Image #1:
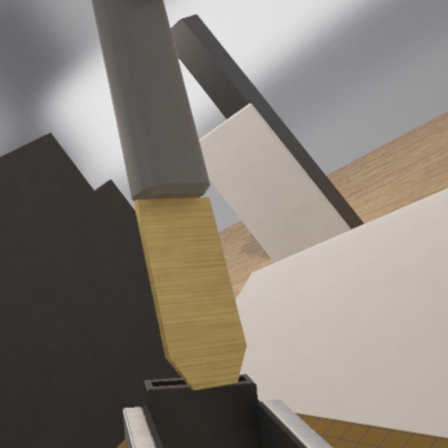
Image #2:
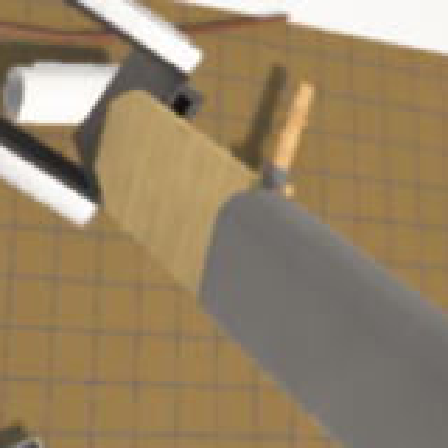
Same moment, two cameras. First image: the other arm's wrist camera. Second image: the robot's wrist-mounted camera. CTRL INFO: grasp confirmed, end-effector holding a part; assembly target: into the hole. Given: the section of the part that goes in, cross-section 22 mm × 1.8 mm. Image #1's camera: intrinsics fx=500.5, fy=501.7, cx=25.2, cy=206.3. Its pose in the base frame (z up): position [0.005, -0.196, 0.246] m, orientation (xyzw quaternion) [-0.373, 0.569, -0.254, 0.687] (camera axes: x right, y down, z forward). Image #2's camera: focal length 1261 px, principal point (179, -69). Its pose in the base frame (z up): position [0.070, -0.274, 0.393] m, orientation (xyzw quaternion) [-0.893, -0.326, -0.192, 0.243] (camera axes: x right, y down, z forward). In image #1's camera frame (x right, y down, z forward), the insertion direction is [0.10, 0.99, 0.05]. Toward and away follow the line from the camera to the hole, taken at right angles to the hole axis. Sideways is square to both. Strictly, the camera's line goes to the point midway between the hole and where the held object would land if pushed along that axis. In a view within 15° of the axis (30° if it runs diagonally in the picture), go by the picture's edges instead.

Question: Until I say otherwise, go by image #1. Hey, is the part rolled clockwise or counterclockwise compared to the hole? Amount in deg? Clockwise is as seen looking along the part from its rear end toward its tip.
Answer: Counterclockwise, 24°
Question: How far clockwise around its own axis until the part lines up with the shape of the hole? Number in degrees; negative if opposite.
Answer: 24
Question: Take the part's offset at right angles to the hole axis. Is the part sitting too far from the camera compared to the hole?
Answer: No
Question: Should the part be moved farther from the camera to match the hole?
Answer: Yes
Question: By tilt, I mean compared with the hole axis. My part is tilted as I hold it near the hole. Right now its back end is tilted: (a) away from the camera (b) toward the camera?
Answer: a
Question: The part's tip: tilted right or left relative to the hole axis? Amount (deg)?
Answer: Right, 8°
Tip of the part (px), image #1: (215, 386)
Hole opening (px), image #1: (198, 381)
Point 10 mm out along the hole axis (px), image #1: (195, 342)
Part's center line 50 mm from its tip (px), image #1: (169, 187)
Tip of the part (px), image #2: (104, 133)
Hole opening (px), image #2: (150, 149)
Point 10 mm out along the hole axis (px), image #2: (158, 164)
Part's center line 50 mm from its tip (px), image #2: (251, 258)
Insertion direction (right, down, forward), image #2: [-0.17, -0.09, 0.98]
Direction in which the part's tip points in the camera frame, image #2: [-0.47, -0.22, 0.85]
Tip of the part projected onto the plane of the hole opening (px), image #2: (103, 130)
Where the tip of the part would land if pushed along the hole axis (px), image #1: (215, 397)
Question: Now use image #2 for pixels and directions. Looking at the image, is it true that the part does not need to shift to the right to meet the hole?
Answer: No
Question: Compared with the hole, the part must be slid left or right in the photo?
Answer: Right
